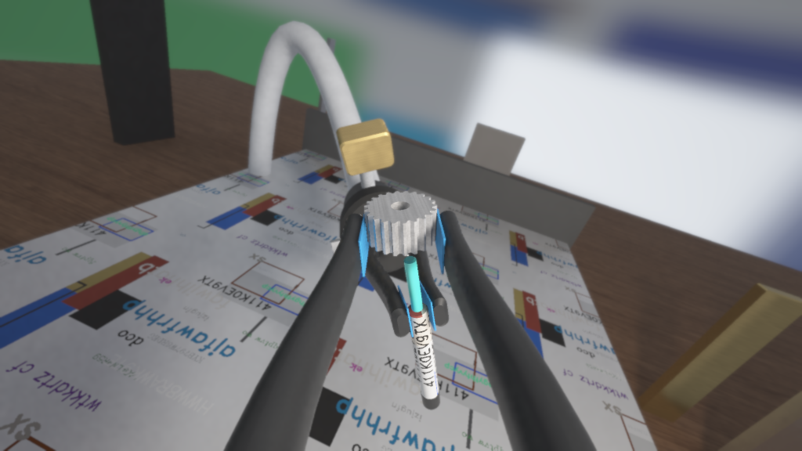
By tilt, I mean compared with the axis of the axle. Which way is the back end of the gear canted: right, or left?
It's canted right.
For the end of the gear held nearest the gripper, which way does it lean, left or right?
right
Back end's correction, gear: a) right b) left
b
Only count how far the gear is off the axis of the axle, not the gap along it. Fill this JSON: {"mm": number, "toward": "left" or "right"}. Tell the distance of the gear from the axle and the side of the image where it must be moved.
{"mm": 1.9, "toward": "right"}
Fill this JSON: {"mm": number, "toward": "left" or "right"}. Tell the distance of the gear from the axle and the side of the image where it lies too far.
{"mm": 1.9, "toward": "left"}
